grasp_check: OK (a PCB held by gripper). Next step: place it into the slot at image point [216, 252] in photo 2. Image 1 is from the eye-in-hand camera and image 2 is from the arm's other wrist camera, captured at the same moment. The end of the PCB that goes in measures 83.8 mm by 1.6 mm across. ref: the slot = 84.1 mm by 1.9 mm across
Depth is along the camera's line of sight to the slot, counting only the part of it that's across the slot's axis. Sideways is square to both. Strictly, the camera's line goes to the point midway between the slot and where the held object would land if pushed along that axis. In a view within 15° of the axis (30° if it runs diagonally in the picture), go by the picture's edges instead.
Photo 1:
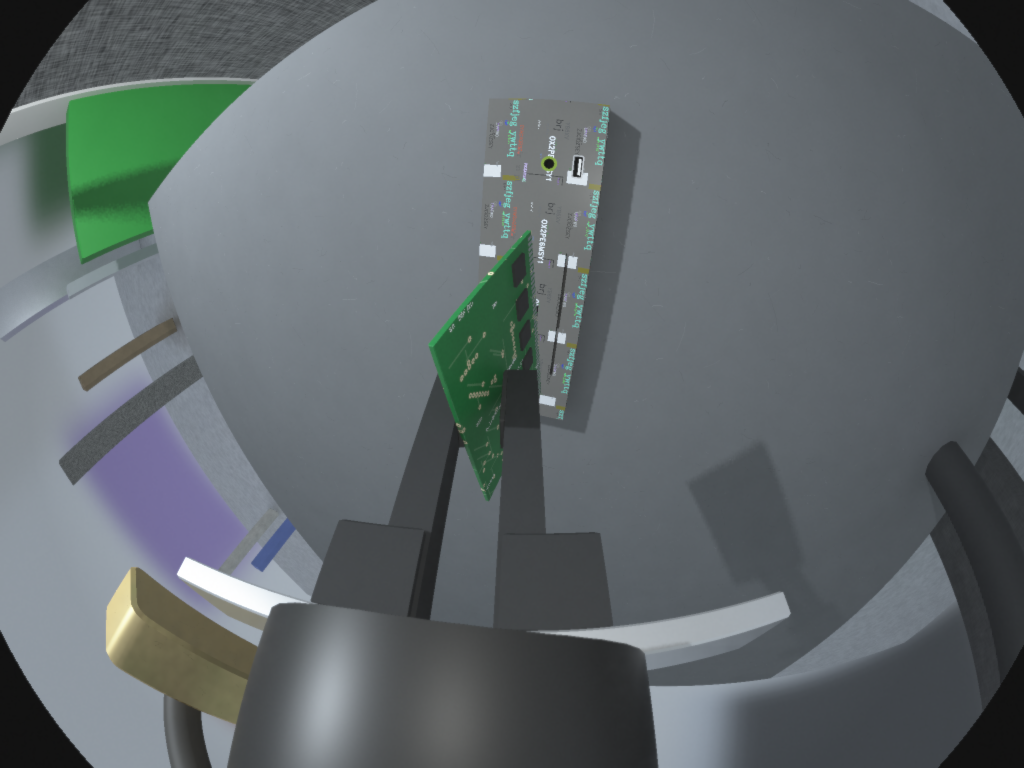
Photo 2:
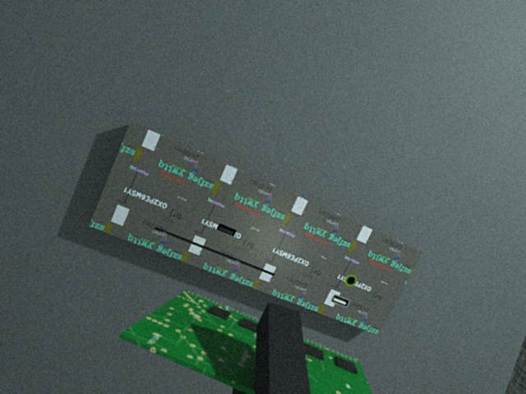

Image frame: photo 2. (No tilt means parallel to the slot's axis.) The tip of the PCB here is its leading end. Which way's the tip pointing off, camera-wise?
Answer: Away from the camera.

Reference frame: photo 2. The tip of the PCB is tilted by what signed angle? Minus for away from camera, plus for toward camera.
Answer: -15°

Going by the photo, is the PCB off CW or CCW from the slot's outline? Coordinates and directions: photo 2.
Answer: It's off 4° CCW.

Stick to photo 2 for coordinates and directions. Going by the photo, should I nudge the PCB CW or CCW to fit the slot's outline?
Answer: Nudge it 4° CW.

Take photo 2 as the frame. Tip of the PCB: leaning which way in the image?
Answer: Right

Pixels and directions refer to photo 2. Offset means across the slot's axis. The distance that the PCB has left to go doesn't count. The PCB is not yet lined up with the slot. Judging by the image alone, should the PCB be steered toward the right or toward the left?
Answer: Toward the left

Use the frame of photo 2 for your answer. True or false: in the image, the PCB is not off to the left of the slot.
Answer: True

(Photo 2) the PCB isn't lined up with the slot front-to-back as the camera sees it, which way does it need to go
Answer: forward, toward the camera

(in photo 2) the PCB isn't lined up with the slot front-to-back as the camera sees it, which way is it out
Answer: back, away from the camera
